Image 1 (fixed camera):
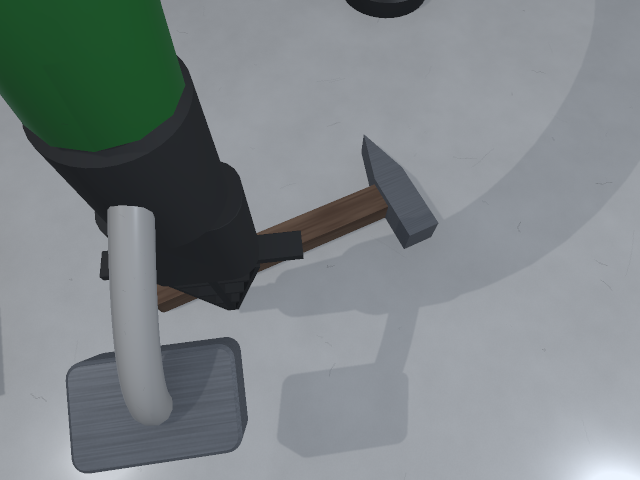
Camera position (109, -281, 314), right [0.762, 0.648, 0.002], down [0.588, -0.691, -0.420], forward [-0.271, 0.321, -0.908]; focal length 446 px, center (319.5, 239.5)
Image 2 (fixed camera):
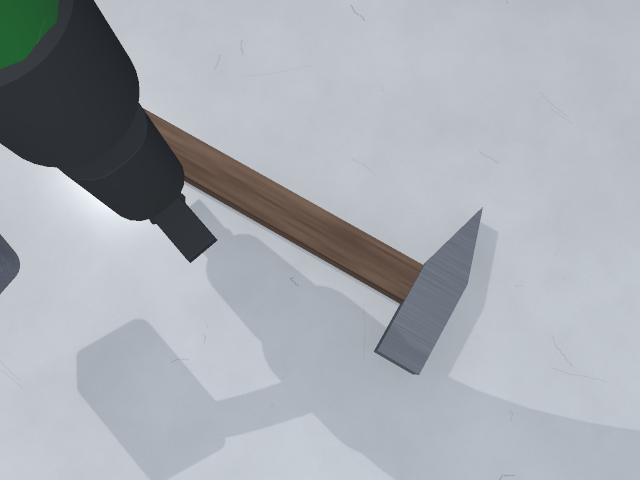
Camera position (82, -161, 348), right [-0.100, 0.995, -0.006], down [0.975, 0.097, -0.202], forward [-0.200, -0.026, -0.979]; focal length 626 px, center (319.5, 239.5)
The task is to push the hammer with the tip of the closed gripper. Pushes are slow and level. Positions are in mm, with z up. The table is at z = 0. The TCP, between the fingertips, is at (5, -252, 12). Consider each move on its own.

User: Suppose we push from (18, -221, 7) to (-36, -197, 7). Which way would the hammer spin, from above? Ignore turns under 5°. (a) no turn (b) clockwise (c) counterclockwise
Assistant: b

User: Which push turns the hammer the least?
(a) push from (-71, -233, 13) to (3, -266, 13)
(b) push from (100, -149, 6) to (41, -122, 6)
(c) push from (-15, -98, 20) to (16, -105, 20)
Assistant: (b)

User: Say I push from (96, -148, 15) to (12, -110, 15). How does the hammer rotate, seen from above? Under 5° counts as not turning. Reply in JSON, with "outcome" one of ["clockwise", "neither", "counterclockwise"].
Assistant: {"outcome": "neither"}
